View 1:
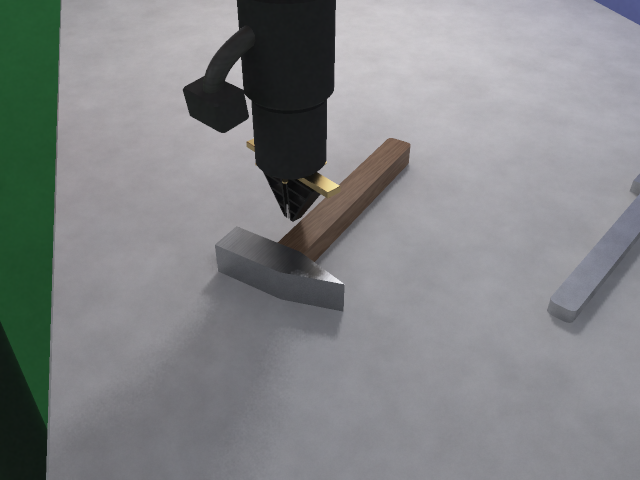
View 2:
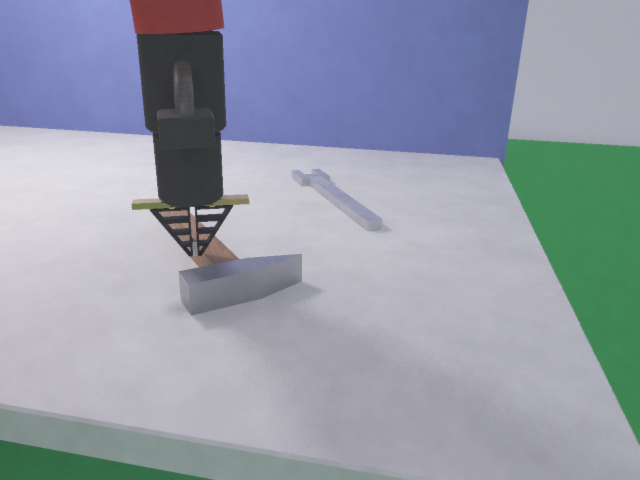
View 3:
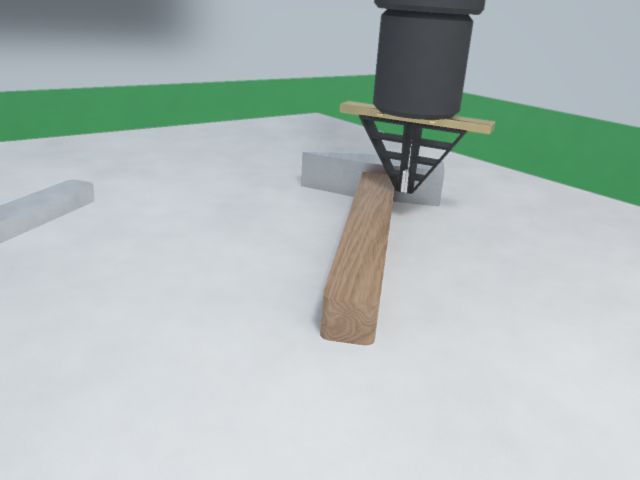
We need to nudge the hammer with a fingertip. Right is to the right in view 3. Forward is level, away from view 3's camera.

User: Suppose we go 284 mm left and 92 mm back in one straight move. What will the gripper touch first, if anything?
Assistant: Nothing
